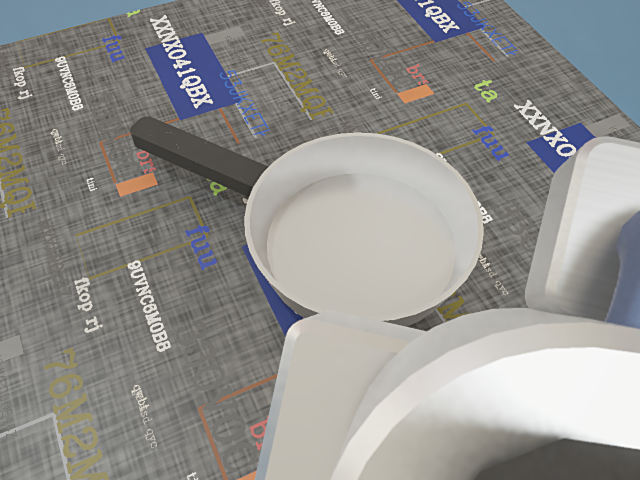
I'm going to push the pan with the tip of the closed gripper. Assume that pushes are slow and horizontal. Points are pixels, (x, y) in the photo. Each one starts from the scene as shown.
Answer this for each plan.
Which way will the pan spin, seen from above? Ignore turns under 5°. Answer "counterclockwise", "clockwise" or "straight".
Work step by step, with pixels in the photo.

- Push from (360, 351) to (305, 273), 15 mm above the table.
Center of mass: (350, 233)
Looking along the push, its line passes 45 mm left of the center of mass.
Pushing on the left turns it clockwise.
Answer: clockwise

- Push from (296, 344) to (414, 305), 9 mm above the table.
Center of mass: (350, 233)
Looking along the push, its line passes 68 mm right of the center of mass.
Pushing on the right turns it counterclockwise.
Answer: counterclockwise

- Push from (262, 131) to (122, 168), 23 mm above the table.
Center of mass: (350, 233)
Looking along the push, its line passes 106 mm right of the center of mass.
Pushing on the right turns it counterclockwise.
Answer: counterclockwise

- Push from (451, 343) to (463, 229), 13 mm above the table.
Center of mass: (350, 233)
Looking along the push, its line passes 77 mm right of the center of mass.
Pushing on the right turns it counterclockwise.
Answer: counterclockwise

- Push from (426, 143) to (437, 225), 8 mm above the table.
Center of mass: (350, 233)
Looking along the push, its line passes 63 mm left of the center of mass.
Pushing on the left turns it clockwise.
Answer: clockwise

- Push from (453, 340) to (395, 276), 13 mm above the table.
Center of mass: (350, 233)
Looking along the push, its line passes 2 mm right of the center of mass.
That leaves almost no lever to turn it.
Answer: straight

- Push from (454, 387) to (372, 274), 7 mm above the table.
Center of mass: (350, 233)
Looking along the push, its line passes 3 mm left of the center of mass.
That leaves almost no lever to turn it.
Answer: straight
